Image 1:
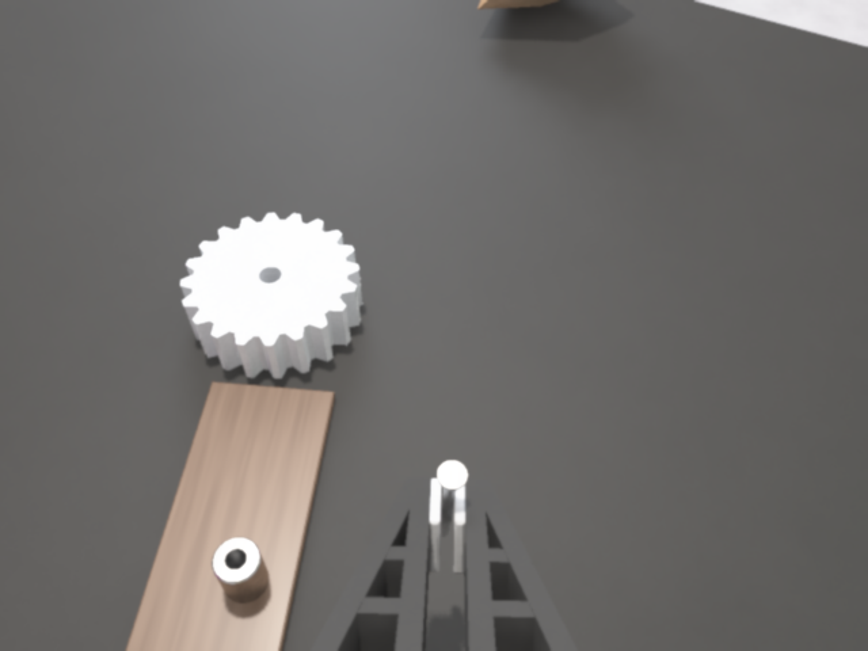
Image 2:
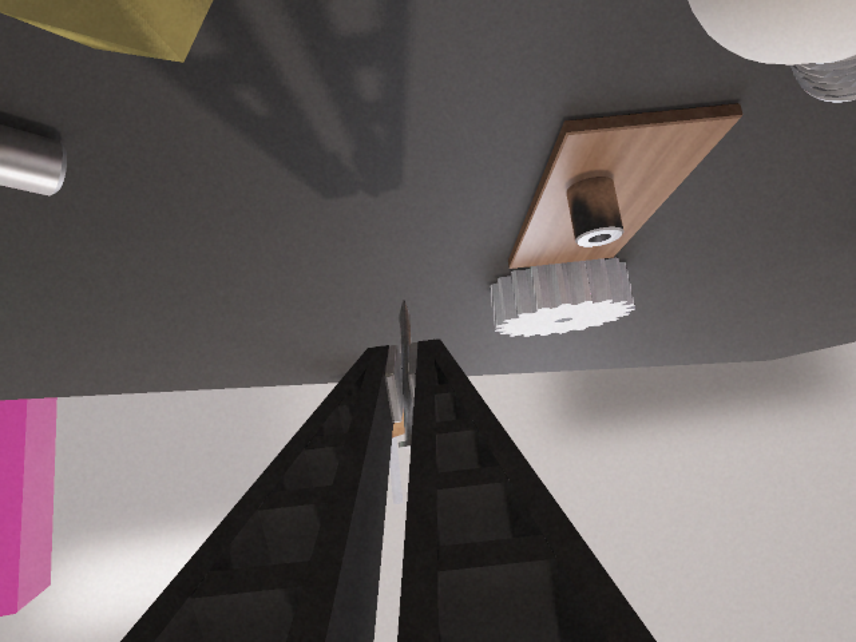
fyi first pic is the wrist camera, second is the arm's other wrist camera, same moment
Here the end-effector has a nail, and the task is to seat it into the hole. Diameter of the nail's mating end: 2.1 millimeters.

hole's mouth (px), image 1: [235, 559]
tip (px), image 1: [443, 536]
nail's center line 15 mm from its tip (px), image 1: [447, 507]
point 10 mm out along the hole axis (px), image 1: [225, 537]
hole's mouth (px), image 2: [599, 238]
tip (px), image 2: [403, 300]
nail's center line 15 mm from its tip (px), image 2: [407, 372]
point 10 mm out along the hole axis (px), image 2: [609, 286]
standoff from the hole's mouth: 7 mm
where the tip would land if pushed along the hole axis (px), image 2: [400, 269]
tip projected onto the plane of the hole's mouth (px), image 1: [443, 550]
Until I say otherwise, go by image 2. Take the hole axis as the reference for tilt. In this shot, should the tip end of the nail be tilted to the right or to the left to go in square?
It should be tilted to the left.
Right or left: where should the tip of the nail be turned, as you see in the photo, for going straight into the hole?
left
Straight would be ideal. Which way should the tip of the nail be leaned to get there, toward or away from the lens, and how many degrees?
Toward the lens, 5°
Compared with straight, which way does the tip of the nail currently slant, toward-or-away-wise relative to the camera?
Away from the camera
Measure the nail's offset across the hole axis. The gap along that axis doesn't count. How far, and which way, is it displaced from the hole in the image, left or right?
40 mm left
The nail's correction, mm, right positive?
40 mm
